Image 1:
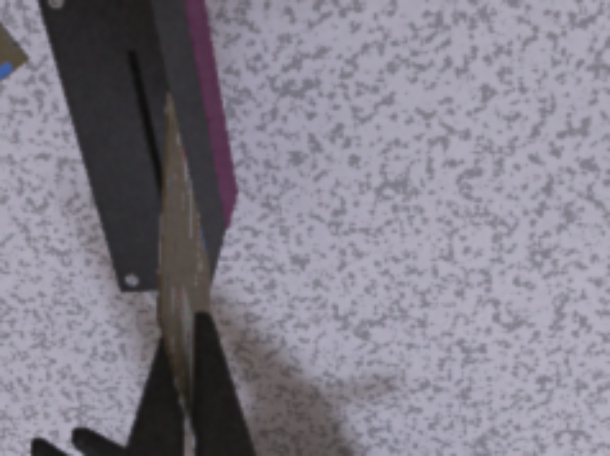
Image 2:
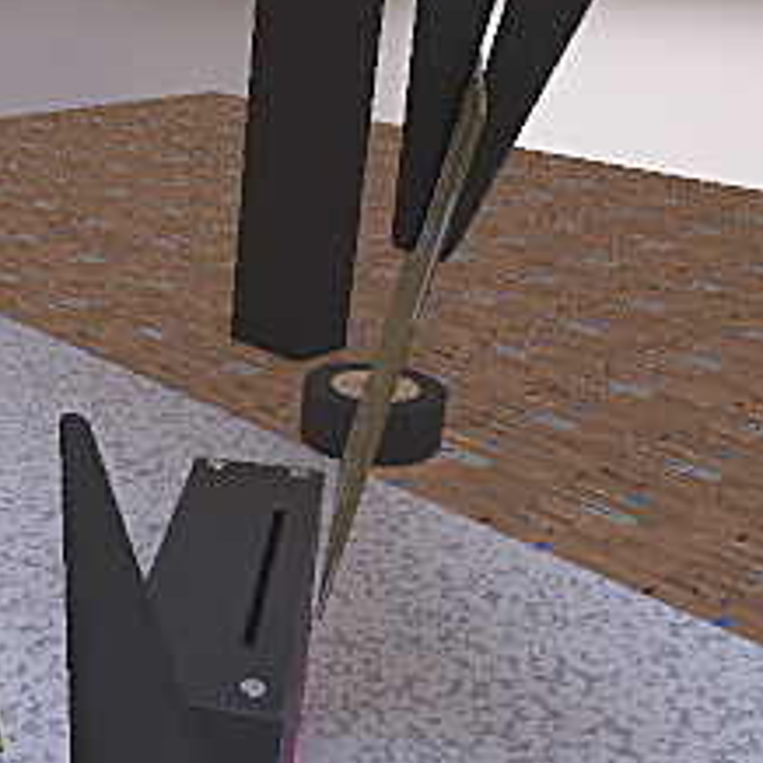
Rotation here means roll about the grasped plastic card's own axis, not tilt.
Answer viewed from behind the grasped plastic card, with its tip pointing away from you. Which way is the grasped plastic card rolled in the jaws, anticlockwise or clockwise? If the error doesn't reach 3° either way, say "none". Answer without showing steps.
Anticlockwise
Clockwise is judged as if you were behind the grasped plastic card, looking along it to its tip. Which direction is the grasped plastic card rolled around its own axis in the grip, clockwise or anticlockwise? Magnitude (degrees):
Anticlockwise, 11°
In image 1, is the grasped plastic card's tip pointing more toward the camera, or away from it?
Away
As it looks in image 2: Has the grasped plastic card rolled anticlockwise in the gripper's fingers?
Yes
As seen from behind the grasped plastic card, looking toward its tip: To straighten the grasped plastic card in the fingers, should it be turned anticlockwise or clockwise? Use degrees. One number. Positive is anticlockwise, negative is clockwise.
-11
